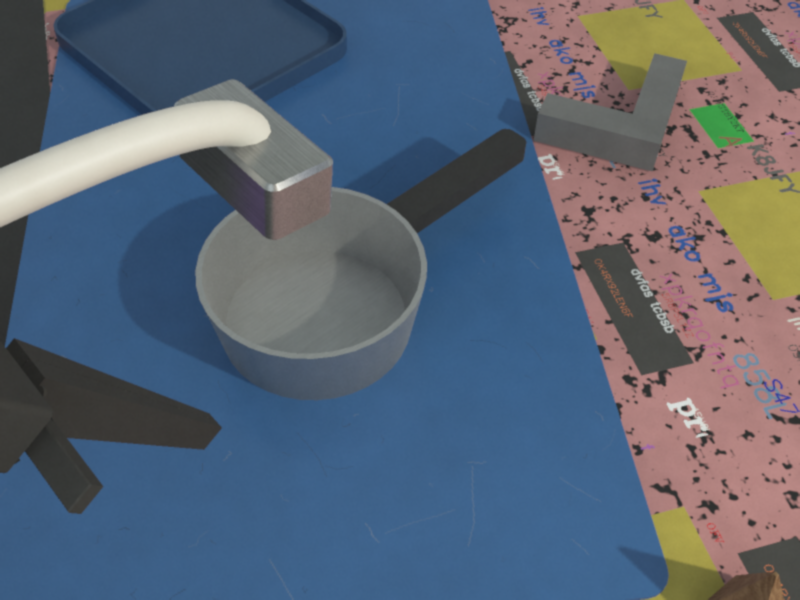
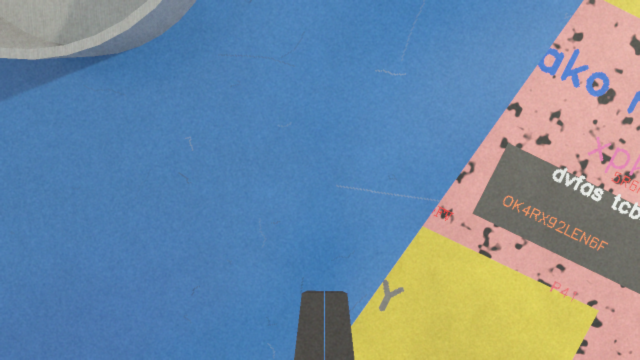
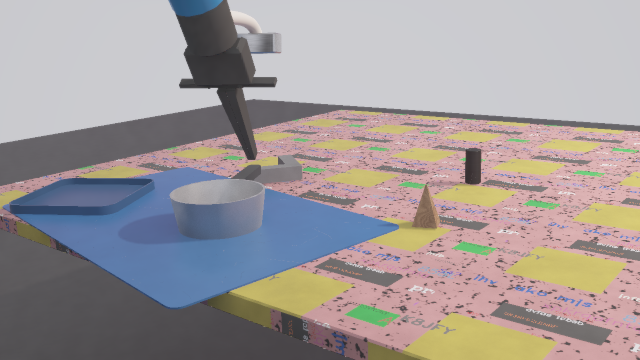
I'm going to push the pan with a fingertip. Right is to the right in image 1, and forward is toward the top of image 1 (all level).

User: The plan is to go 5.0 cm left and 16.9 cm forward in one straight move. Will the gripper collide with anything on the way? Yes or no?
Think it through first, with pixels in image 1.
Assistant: Path of the gripper's tip: [209, 432] to [154, 154]
Height above the table: 13.1 cm to 13.1 cm
Nothing is in the way.
Answer: No
